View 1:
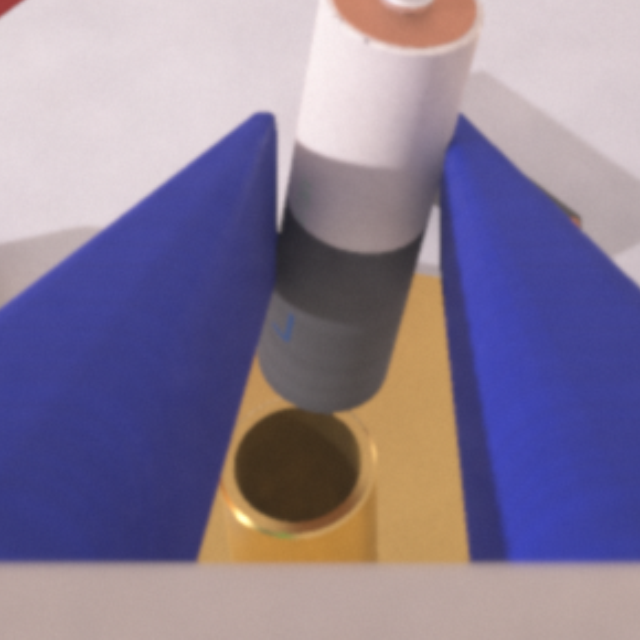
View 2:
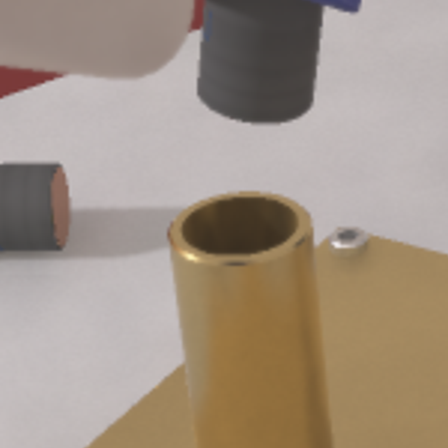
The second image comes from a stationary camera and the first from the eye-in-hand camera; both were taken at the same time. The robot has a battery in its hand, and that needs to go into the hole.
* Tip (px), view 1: (322, 359)
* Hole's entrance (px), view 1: (297, 462)
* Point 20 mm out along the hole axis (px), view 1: (289, 359)
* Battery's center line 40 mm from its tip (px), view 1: (385, 83)
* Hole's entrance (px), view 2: (240, 225)
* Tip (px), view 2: (255, 97)
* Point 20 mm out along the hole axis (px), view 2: (224, 89)
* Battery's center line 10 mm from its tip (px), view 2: (262, 27)
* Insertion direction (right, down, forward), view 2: [-0.03, 0.84, 0.54]
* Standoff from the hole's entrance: 1.88 cm
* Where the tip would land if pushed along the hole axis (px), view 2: (268, 225)
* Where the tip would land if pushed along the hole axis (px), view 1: (327, 455)
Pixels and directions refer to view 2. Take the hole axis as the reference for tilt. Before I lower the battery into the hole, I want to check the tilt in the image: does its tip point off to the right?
No
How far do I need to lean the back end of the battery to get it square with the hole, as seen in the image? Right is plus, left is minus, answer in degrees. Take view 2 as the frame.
-10.0°
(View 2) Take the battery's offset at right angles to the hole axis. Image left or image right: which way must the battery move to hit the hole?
Image left
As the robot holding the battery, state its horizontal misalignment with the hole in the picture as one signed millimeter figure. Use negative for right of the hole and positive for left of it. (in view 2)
-3.6 mm
